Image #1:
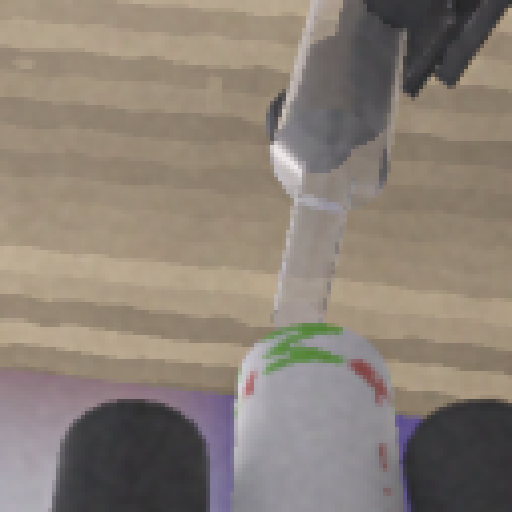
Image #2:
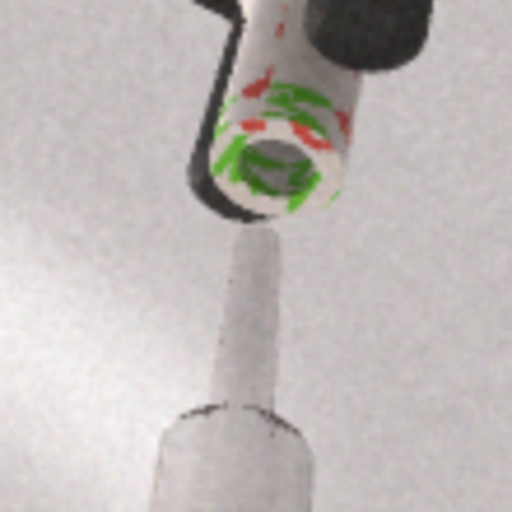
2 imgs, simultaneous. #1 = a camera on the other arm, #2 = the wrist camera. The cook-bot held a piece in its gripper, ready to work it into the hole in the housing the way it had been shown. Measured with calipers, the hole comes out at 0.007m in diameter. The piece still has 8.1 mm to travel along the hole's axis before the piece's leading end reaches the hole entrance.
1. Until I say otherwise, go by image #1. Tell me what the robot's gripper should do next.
Swing the piece's rear end 8° left, pivoting on its tip. Shift the piece 1 mm right. Then slide it straight in.
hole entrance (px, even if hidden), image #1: x=314, y=388
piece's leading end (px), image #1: x=297, y=320
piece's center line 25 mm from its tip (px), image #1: x=330, y=159
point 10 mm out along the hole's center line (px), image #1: x=312, y=310
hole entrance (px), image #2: x=275, y=169
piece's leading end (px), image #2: x=257, y=243
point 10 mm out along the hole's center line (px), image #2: x=257, y=249
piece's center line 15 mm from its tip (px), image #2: x=245, y=367
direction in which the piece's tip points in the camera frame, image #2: [0.17, -0.55, 0.82]
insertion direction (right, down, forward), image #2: [0.25, -0.62, 0.74]
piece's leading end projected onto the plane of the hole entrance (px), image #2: x=272, y=178
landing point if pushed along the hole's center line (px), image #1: x=298, y=384
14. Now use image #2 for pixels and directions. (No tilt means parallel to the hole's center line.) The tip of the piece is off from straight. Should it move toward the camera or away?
toward
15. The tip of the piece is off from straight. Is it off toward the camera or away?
away
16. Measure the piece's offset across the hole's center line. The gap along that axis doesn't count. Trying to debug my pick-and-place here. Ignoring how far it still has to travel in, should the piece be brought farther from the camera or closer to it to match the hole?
Closer
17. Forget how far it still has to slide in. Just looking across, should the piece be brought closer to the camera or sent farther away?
closer
